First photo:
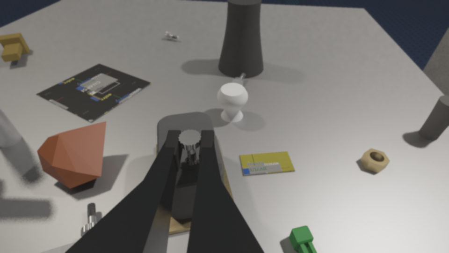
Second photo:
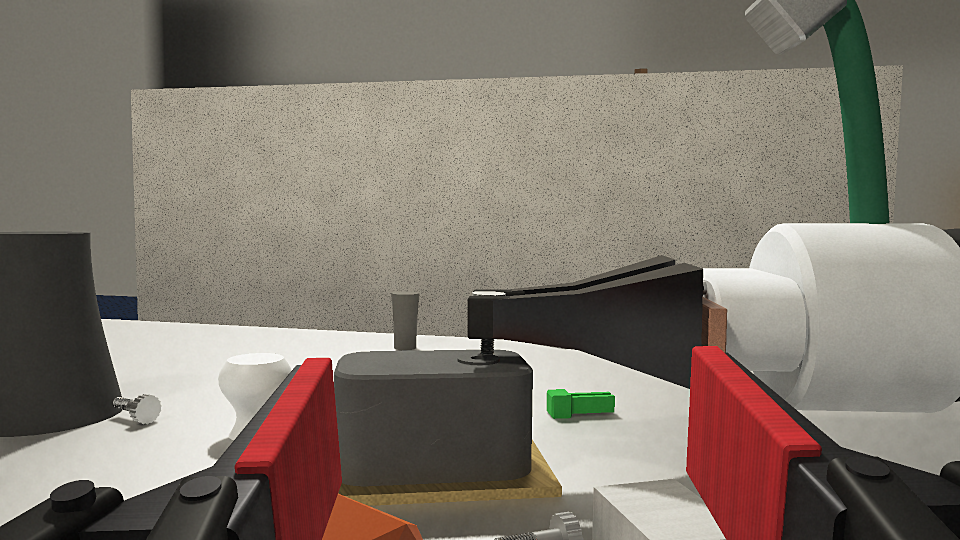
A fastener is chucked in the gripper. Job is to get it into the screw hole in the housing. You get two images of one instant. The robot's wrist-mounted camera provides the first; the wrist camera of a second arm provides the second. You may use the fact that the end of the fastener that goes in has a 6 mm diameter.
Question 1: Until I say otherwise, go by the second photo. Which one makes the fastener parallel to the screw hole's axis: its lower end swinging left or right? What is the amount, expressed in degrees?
1.2° right
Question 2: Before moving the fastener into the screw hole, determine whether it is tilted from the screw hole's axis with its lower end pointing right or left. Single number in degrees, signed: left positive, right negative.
1.2
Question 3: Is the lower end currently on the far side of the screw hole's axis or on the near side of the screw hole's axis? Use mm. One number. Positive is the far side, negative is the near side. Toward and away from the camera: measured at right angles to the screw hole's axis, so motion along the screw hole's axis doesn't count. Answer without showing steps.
2.6
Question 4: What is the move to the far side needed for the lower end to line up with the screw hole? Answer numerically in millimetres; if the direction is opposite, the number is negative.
-2.6
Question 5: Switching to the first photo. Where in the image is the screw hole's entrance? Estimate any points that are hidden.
x=189, y=160
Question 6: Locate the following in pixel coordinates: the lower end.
x=192, y=162
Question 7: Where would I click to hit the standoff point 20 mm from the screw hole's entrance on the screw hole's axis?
x=186, y=140
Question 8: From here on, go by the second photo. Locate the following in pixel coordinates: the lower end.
x=487, y=353
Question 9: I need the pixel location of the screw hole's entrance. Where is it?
x=478, y=357
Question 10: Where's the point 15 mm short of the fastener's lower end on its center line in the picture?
x=488, y=317
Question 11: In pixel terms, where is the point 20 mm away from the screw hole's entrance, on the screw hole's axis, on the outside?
x=479, y=309
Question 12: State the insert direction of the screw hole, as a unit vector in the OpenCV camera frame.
[-0.01, 1.00, 0.08]
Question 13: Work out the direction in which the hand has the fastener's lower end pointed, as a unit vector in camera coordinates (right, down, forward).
[-0.03, 1.00, 0.08]
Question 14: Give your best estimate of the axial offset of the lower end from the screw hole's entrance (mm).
1.2
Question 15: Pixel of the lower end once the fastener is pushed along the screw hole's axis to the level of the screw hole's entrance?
x=486, y=356
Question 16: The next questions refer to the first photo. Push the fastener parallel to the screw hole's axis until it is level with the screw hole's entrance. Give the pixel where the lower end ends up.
x=192, y=163
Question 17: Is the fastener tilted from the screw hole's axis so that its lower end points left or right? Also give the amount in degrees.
0.2° left
